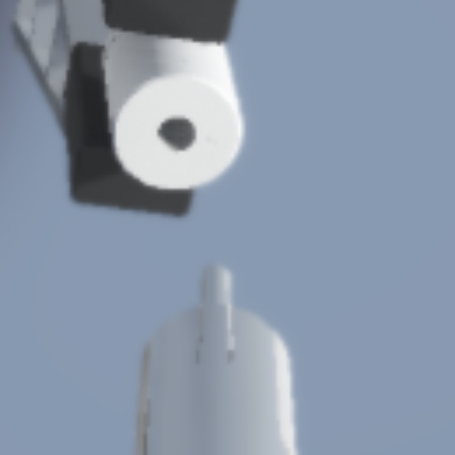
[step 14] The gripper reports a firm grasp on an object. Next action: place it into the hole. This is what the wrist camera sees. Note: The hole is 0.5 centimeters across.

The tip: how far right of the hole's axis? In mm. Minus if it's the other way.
1.6

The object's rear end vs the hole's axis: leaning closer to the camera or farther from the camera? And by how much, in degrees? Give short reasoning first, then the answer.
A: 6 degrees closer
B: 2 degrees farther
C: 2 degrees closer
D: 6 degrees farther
If it were straight, the object would be seen about 32° from end-on
It's seen about 26° from end-on
Its rear end leans 32 - 26 = 6° closer to the camera, so its tip points farther from the camera
So: A

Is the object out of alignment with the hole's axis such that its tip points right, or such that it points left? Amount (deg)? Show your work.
Tip at [215, 275]
30 mm back along its center line: [214, 416]
If it were straight, that would be at [245, 441]
The difference has a component of 25.9 px left
At about 10.73 px/mm, that's 25.9 / 10.73 = 2.4 mm
Its rear end leans asin(2.4 / 30) = 5° that way, so its tip points right
So: 5 degrees right

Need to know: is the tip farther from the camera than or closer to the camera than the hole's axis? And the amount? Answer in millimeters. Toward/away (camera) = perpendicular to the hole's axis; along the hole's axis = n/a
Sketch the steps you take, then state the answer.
Tip at [215, 275], hole at [176, 134]
Gap along the axis ≈ 42.3 mm
Pushed straight in, it lands at [183, 100]
Its miss has a component of 32.0 px closer to the camera
Scale that way ≈ 7.05 px/mm
Offset = 32.0 / 7.05 = 4.5 mm
So: 4.5 mm closer

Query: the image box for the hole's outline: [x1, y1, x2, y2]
[157, 116, 196, 151]

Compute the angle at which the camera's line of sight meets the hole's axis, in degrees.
28

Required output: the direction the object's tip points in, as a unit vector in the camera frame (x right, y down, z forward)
[-0.03, -0.37, 0.93]

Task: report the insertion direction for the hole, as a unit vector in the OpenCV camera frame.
[-0.13, -0.46, 0.88]
